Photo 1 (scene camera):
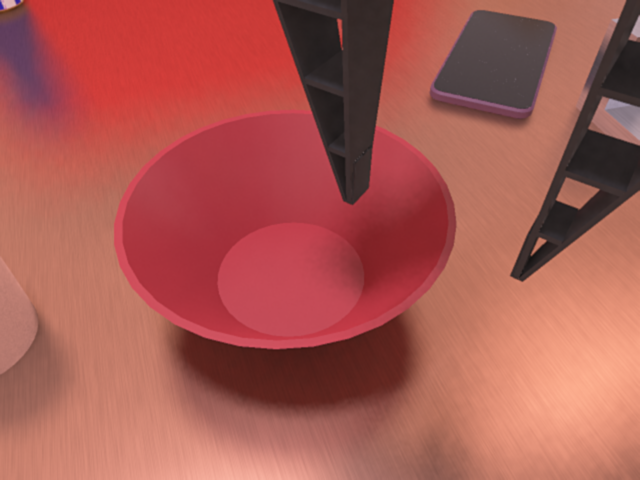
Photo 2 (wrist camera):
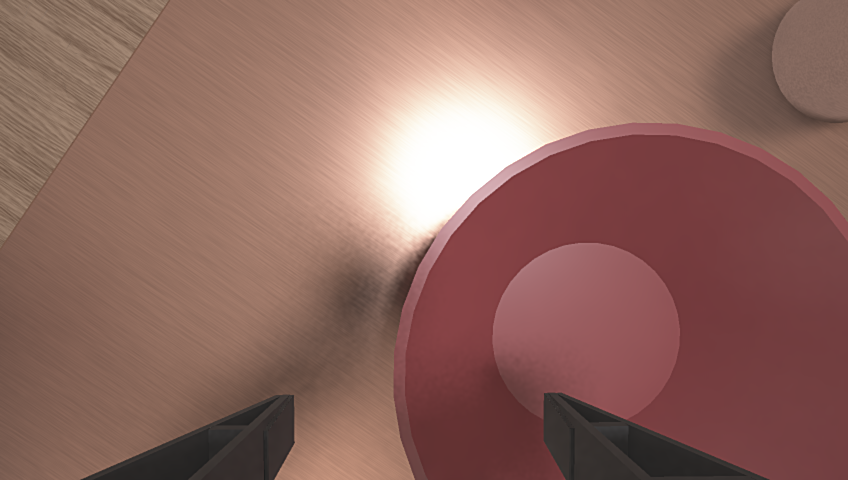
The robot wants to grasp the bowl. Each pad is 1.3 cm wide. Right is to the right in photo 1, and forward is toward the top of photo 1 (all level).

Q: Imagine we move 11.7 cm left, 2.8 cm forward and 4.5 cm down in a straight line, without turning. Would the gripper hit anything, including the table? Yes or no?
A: Yes
